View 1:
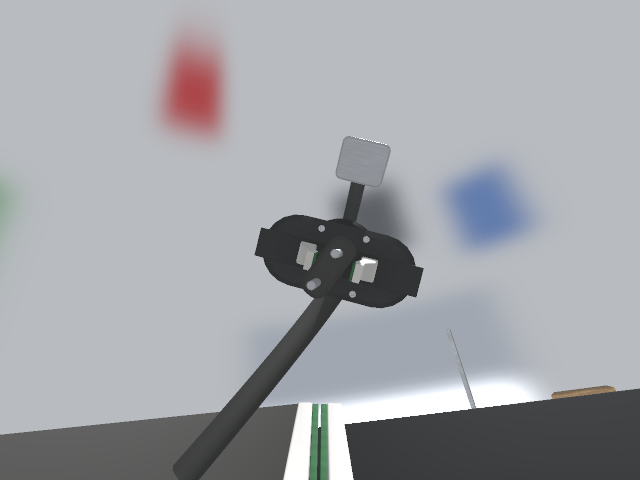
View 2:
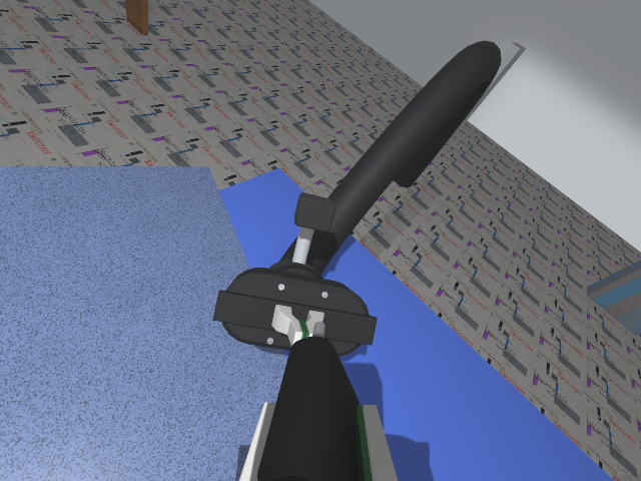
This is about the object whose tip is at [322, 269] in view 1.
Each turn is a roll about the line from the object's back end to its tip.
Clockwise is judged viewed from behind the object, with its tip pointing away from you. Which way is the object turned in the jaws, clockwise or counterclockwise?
Counterclockwise
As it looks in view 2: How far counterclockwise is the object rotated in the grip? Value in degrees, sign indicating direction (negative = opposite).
+22.9
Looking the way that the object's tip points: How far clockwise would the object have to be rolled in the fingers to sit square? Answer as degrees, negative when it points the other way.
+22.9
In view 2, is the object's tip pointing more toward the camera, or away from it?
Away
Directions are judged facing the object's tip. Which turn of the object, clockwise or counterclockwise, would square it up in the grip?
Counterclockwise
